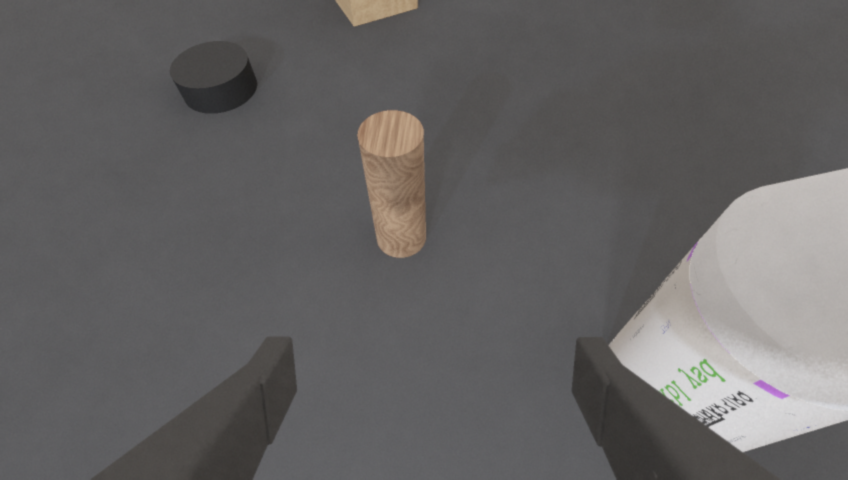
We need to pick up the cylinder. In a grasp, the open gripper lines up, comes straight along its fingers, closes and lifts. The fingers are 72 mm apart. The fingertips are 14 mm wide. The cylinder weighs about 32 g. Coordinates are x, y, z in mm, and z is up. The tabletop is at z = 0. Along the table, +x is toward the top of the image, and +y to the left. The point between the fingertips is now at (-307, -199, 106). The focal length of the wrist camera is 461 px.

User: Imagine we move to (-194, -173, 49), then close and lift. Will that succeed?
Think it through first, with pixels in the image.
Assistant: Open fingertips: (307, 181) and (451, 180)
Their height above the table: 49 mm
Way in: clear.
The fingers overlap it by 25 mm from their tips.
Width at the pads: 30 mm
Once gripped, the pads press on it about 10° from head-on.
Weight: about 32 g
Center of mass: (396, 192)
The pads can hold that.
Answer: Yes.

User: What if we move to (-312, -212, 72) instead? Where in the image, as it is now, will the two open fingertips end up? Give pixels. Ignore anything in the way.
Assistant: (358, 416) and (589, 417)

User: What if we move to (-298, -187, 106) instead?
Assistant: (254, 332) and (520, 332)

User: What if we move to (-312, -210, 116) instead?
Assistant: (329, 371) and (635, 372)
